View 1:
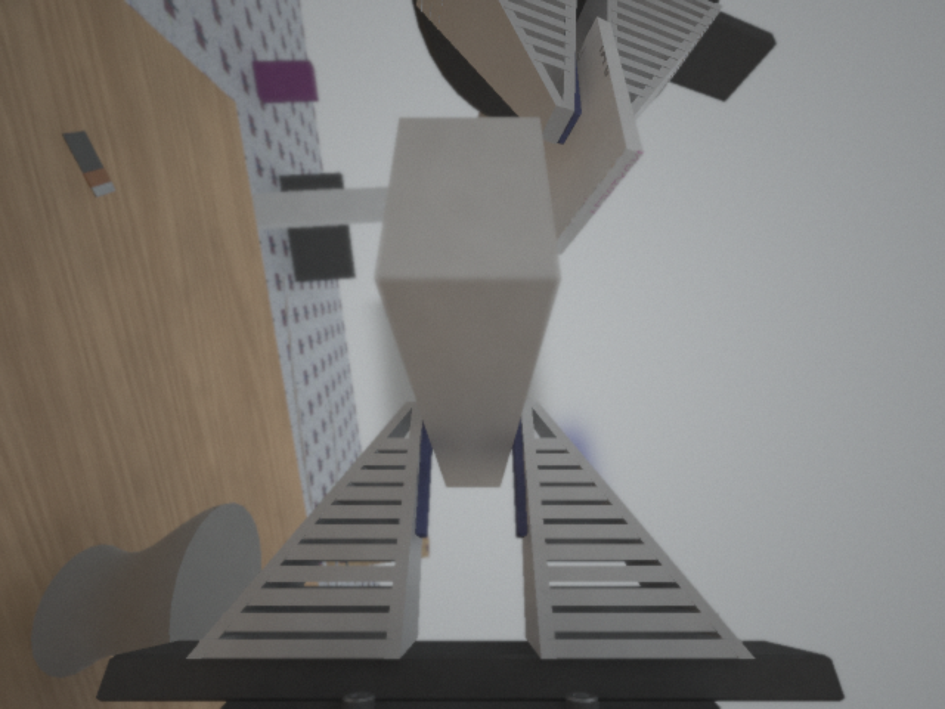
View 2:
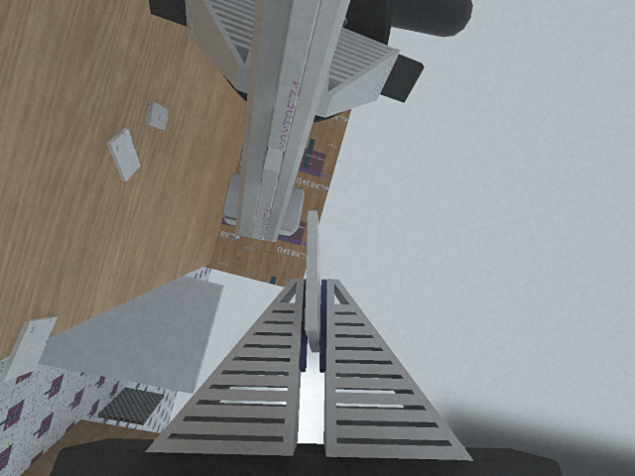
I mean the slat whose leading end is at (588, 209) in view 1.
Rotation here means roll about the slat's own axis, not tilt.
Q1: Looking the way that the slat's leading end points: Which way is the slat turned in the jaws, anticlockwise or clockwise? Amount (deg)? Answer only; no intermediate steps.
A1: anticlockwise, 4°
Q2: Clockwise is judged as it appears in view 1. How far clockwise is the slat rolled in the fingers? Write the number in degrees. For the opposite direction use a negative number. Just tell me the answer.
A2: 4
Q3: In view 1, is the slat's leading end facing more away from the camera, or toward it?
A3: toward
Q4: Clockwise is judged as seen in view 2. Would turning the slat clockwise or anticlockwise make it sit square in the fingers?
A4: clockwise
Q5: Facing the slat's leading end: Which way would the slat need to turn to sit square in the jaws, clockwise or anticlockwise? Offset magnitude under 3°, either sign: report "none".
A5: anticlockwise
